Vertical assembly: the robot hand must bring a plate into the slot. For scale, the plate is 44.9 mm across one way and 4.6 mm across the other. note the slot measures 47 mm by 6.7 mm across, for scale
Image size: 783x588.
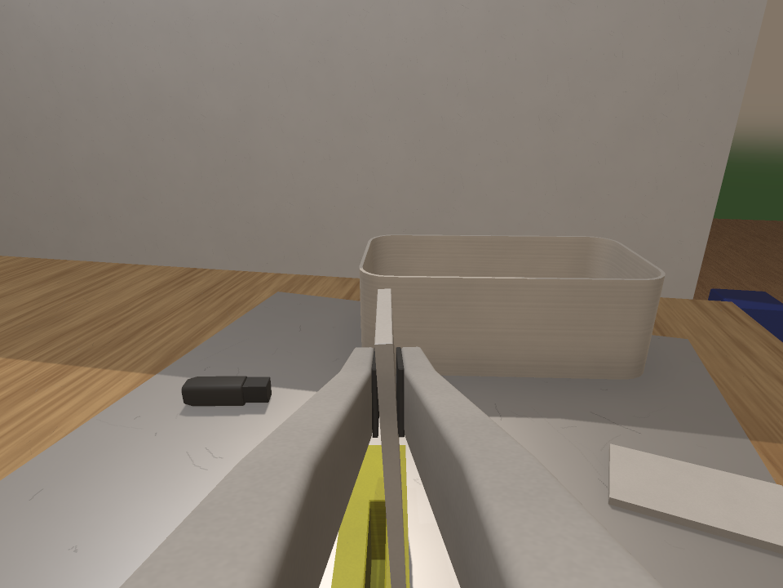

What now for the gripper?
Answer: Tilt the plate's top 3 deg right and 3 deg towards the camera, pivoting on its tip. Shift the plate 8 mm left. Then slide it straight in.
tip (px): (397, 531)
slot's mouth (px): (376, 551)
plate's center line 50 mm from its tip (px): (389, 408)
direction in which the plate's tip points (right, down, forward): [0.05, 0.95, 0.32]
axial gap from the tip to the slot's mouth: 9 mm
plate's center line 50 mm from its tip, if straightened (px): (397, 413)
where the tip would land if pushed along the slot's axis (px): (397, 550)
